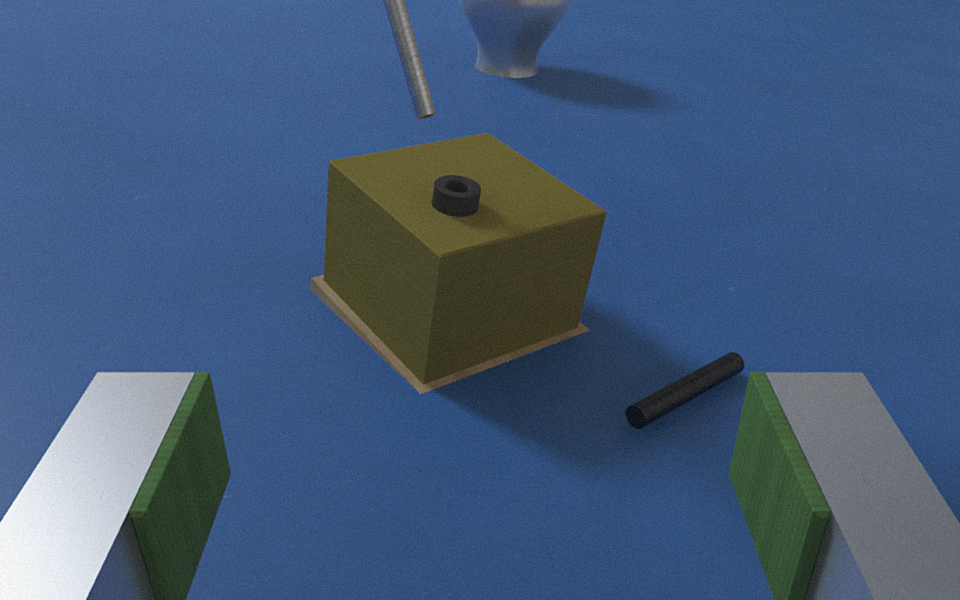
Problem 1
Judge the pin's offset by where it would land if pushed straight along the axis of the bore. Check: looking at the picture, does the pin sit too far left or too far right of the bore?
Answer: Too far left
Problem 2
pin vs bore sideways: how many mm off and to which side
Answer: 8.8 mm, left
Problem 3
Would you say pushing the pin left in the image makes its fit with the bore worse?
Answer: Yes
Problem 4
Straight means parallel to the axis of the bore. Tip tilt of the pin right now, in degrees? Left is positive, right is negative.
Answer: -23°
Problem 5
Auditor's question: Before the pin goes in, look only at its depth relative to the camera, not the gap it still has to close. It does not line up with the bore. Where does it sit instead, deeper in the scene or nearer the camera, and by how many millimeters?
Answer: Deeper in the scene, 7.3 mm
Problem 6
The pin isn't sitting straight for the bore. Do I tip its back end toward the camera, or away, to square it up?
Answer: Toward
